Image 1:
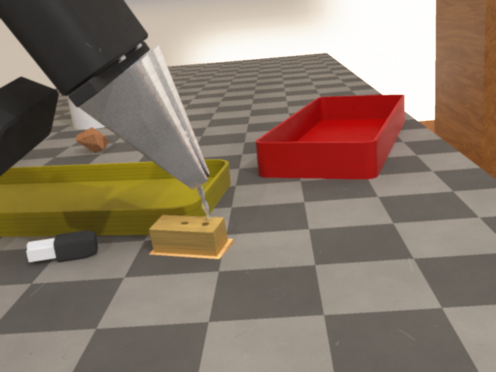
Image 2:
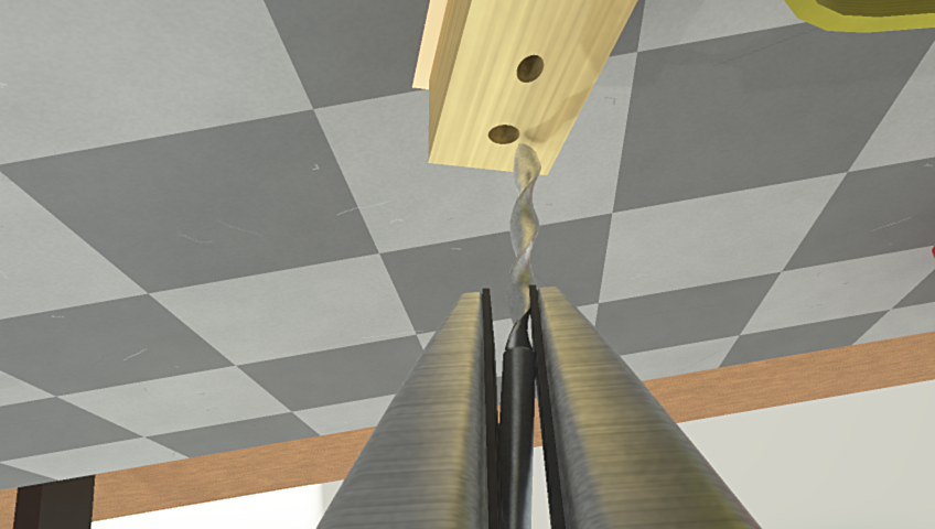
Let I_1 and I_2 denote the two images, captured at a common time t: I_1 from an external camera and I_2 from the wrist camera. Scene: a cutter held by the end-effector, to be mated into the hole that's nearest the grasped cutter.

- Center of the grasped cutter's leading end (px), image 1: (208, 218)
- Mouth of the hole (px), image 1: (205, 224)
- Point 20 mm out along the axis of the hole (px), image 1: (199, 191)
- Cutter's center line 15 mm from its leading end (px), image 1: (201, 195)
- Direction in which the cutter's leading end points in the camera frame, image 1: [0.21, 0.85, 0.48]
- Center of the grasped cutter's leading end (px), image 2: (527, 151)
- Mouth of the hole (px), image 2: (504, 134)
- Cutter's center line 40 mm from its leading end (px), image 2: (515, 448)
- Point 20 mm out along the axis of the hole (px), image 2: (510, 271)
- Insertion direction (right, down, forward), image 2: [-0.02, -0.88, 0.47]
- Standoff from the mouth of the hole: 2 mm
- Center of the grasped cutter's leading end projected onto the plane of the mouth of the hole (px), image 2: (527, 141)
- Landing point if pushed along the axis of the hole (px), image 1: (209, 221)

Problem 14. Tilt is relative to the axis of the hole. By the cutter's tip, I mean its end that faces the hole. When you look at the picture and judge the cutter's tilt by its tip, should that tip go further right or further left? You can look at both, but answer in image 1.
The tip should go further left.

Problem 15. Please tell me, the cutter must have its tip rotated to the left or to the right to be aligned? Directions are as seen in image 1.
To the left.

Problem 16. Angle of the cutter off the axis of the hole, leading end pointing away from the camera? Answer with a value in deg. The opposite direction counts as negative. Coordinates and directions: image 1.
4

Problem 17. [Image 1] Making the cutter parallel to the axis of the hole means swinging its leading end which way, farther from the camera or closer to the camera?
Closer

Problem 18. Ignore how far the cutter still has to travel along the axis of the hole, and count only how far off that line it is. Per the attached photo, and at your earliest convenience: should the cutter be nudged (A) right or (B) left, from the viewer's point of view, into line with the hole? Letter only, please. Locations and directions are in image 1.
B

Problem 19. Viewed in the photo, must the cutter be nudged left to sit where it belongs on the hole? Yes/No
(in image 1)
Yes

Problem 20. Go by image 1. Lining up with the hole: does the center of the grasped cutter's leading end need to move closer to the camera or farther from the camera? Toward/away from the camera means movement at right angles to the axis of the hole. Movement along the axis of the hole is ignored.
Closer

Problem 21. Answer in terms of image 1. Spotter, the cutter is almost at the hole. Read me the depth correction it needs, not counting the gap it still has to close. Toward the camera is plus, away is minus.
+3 mm
